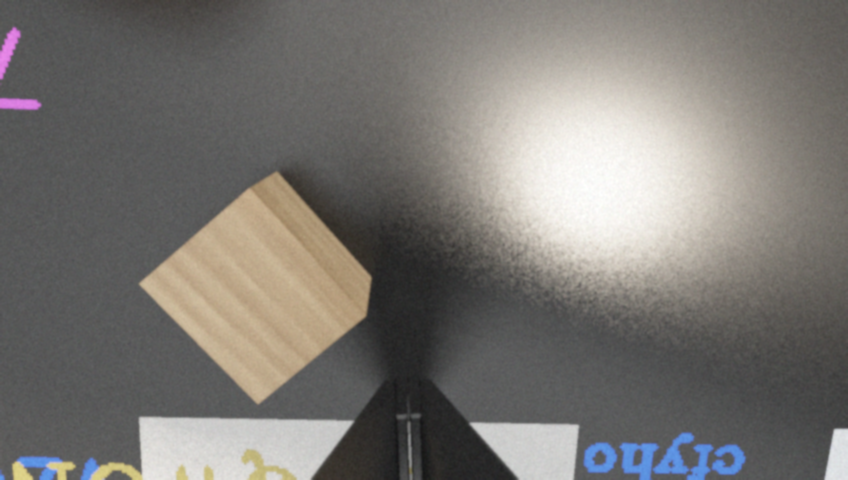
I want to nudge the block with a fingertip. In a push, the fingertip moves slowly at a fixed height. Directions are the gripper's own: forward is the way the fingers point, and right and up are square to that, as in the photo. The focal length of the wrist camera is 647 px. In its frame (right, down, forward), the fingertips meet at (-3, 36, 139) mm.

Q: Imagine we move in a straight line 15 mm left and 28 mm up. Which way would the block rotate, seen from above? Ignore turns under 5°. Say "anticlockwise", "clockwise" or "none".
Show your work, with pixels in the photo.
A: The push goes from (408, 406) to (329, 283).
In the photo, it goes mostly up.
The center of mass is at (268, 280). Projected to the push's height, it's at (272, 274).
The push's line passes right of the center of mass.
Pushing up, right of the center of mass, turns it counterclockwise.
Answer: anticlockwise
